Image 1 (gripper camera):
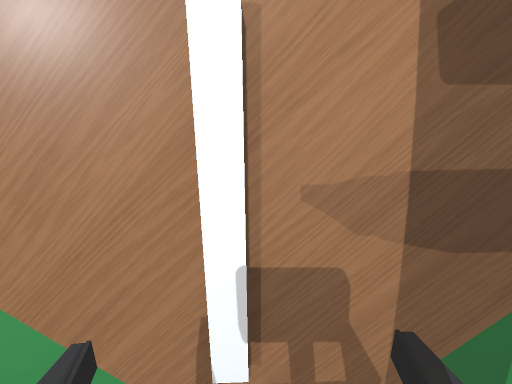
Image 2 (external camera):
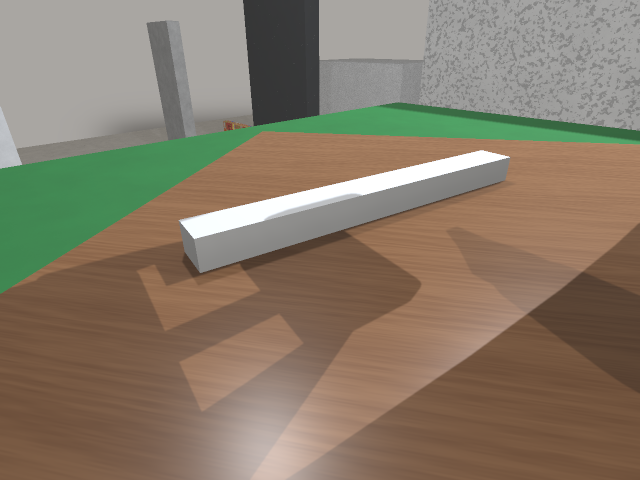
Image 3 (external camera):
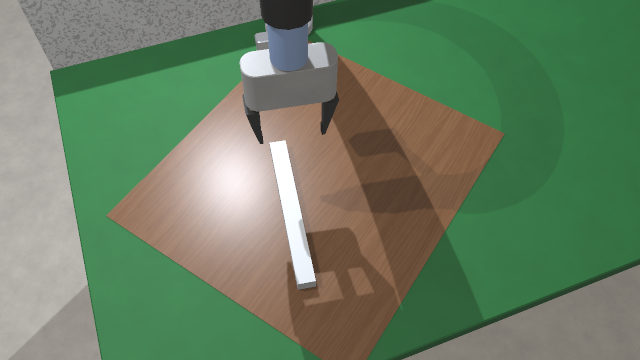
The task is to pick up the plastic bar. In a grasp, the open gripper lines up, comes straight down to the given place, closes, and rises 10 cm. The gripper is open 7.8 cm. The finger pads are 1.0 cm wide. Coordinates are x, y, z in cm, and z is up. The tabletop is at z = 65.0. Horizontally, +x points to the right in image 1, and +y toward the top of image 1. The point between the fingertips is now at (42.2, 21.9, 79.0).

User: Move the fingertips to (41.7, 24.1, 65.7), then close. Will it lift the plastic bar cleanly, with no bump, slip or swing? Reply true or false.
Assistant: true

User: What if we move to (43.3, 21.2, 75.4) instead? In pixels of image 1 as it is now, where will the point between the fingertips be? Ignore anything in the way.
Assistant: (275, 282)
